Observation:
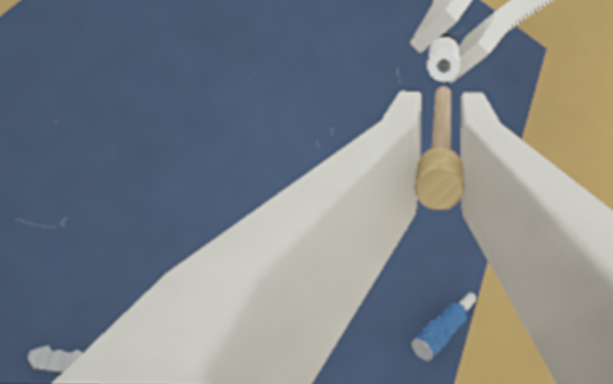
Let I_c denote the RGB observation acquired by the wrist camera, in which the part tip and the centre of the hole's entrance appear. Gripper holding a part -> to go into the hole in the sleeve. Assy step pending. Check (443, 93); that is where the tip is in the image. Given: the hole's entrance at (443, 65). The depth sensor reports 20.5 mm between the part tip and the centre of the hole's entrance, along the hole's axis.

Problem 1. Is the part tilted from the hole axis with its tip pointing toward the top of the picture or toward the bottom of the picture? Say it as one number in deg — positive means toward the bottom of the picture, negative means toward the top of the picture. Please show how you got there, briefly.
Tip at (443, 93)
50 mm back along its center line: (440, 168)
If it were straight, that would be at (441, 156)
The difference has a component of 12.3 px toward the bottom of the picture
At about 4.7 px/mm, that's 12.3 / 4.7 = 2.6 mm
Its back end leans asin(2.6 / 50) = 3° that way, so its tip points toward the top of the picture
Answer: -3
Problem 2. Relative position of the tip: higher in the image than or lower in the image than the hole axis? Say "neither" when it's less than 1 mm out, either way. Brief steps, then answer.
Tip at (443, 93), hole at (443, 65)
Gap along the axis ≈ 20.5 mm
Pushed straight in, it lands at (443, 76)
Its miss has a component of 10.3 px toward the bottom of the picture
Scale that way ≈ 3.29 px/mm
Offset = 10.3 / 3.29 = 3.1 mm
Answer: Lower
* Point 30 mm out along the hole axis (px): (443, 90)
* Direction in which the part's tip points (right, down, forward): [0.00, -0.30, 0.95]
